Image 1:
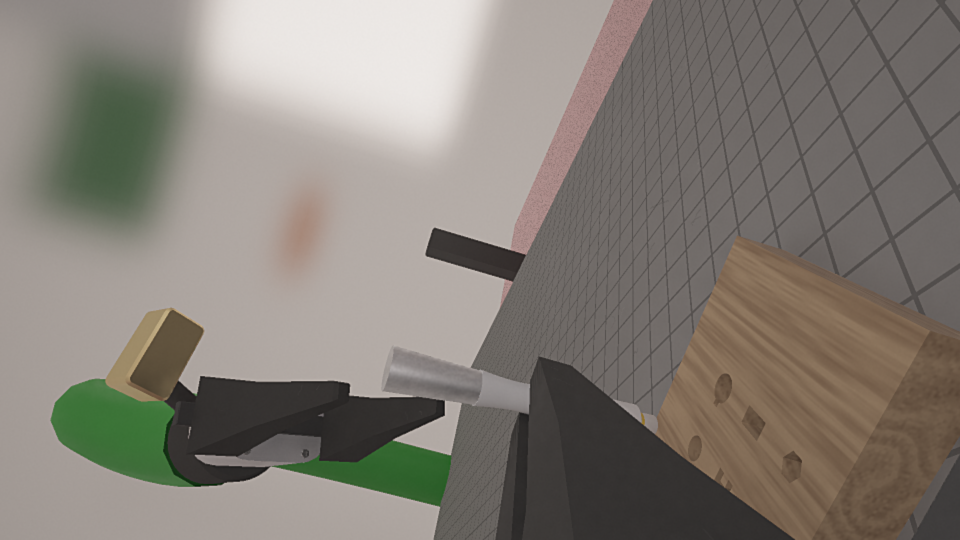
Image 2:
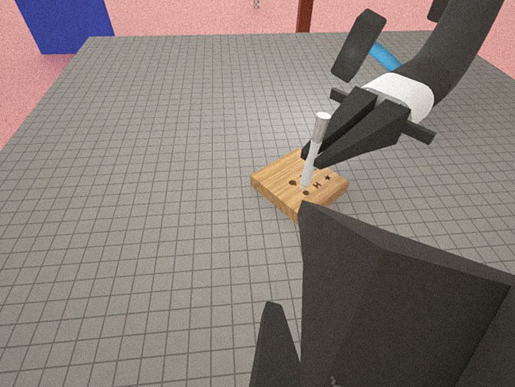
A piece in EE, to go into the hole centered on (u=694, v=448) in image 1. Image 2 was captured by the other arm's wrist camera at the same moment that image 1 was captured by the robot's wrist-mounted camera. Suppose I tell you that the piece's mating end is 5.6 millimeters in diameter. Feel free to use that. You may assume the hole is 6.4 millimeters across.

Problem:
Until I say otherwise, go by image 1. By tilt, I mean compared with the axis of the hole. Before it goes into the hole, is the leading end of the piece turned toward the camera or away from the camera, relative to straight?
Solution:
away
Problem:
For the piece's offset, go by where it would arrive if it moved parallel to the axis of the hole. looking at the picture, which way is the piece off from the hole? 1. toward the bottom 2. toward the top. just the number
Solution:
2
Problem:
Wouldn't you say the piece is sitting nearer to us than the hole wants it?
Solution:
No
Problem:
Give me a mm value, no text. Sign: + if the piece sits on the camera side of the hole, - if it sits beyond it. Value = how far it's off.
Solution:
-4.9
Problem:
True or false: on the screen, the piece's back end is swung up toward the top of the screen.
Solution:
False
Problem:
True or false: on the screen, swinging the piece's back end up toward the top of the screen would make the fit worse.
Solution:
False
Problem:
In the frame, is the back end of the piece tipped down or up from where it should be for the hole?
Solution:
down
